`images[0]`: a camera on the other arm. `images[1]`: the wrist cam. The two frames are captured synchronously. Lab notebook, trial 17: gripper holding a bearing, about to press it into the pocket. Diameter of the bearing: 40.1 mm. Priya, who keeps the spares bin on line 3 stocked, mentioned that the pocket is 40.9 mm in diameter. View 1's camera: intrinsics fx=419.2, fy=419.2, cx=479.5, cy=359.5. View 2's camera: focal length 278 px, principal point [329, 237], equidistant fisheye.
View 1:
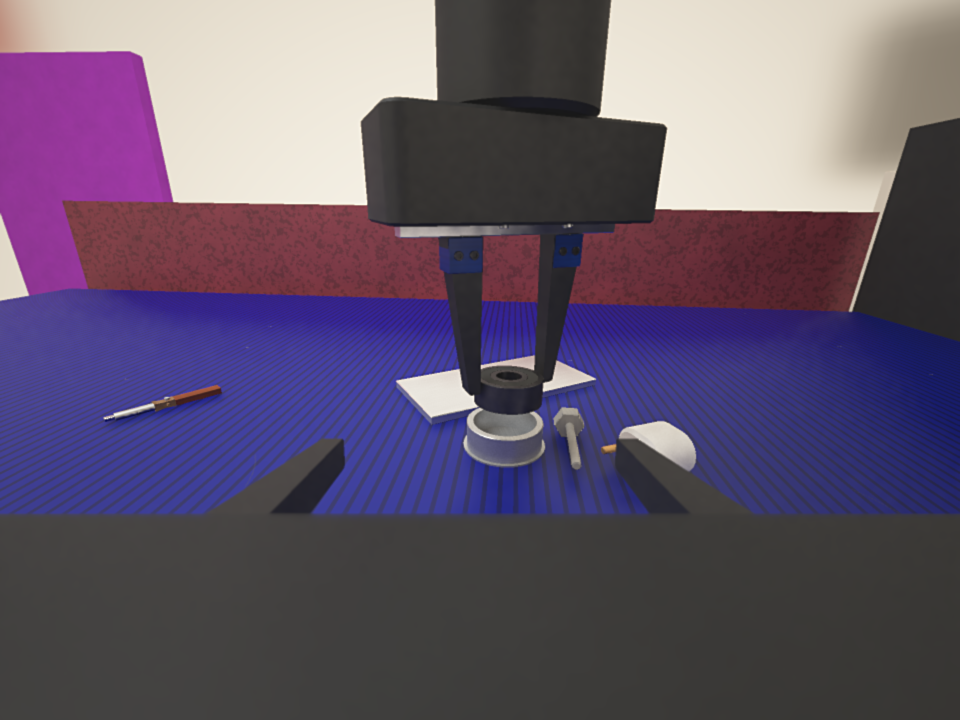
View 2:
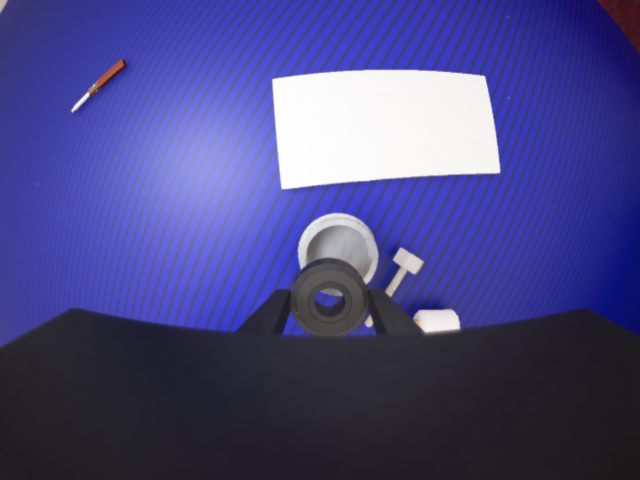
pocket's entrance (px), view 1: [504, 420]
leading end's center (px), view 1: [507, 400]
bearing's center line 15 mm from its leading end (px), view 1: [509, 376]
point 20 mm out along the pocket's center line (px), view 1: [506, 391]
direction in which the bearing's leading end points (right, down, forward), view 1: [-0.03, 0.96, 0.29]
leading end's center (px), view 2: [328, 293]
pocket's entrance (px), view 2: [338, 258]
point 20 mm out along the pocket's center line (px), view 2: [340, 266]
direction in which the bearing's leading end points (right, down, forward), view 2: [-0.04, -0.11, 0.99]
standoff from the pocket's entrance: 21.5 mm
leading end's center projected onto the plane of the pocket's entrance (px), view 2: [328, 281]
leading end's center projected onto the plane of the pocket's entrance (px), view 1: [506, 432]
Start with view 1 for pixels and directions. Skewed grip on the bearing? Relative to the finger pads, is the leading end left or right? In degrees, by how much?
left, 2.5°
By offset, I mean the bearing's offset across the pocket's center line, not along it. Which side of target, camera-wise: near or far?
Near.
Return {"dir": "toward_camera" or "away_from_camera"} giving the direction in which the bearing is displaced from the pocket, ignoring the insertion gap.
{"dir": "toward_camera"}
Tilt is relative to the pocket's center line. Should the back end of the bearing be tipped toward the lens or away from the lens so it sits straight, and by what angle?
Toward the lens, 2.6°
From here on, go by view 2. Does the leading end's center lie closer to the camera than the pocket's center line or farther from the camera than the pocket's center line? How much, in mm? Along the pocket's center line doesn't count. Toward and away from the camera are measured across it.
farther, 14.2 mm
